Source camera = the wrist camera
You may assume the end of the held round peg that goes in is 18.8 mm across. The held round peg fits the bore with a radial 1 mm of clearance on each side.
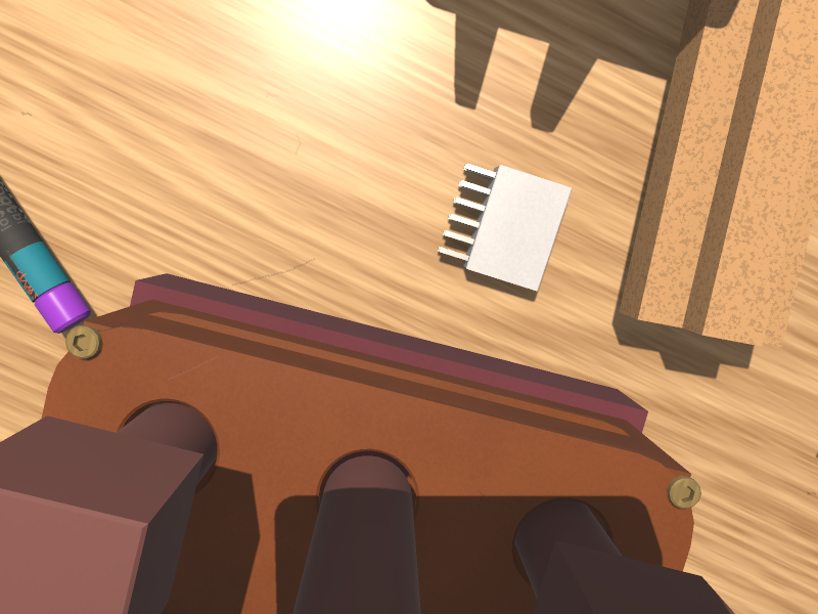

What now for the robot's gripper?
It's lined up and straight, so guide it straight in.
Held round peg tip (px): (367, 498)
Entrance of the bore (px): (367, 499)
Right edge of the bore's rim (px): (416, 502)
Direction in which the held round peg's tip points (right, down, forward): [-0.02, -0.11, 0.99]
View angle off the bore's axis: 22°
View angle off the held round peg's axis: 22°
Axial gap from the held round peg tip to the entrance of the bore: 1.1 mm
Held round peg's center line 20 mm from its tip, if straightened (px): (364, 540)
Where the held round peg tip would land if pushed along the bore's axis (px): (367, 496)
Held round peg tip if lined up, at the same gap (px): (367, 501)
